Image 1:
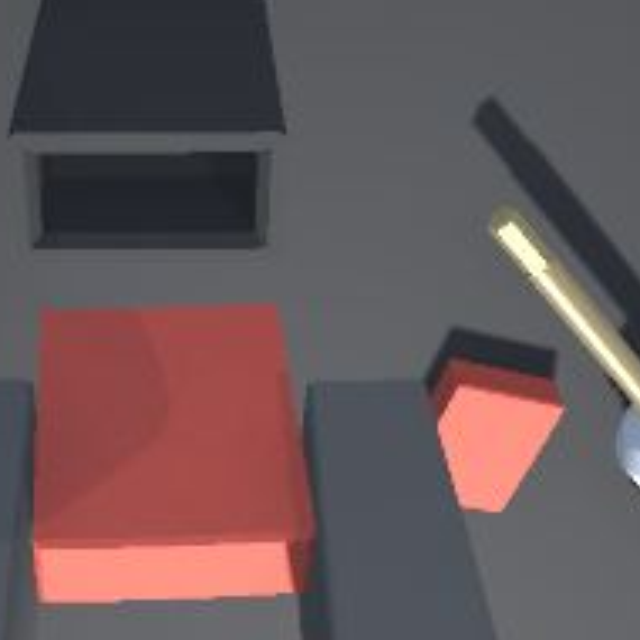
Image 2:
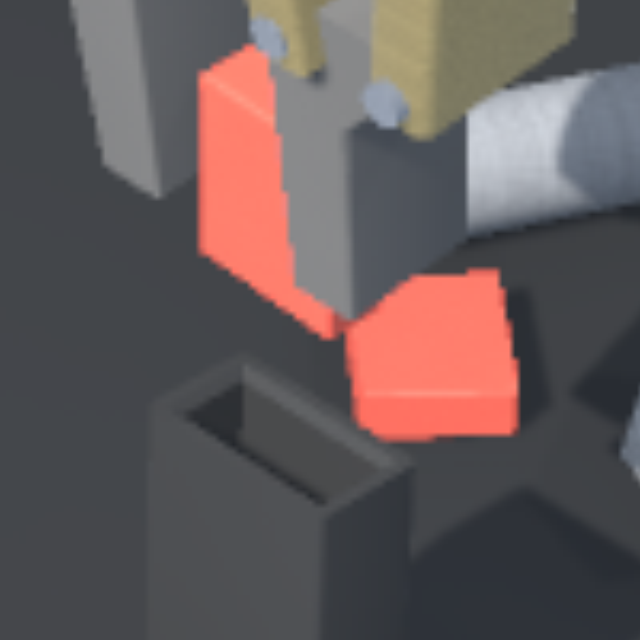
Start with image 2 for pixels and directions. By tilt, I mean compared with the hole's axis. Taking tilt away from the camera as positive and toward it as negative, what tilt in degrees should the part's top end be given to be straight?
+6°
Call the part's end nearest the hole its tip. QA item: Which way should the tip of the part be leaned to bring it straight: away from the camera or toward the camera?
The tip should be leaned 6° toward the camera.
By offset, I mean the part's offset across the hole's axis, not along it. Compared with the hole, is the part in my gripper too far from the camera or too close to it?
It's too close to the camera.
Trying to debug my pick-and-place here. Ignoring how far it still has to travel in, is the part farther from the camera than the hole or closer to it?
Closer
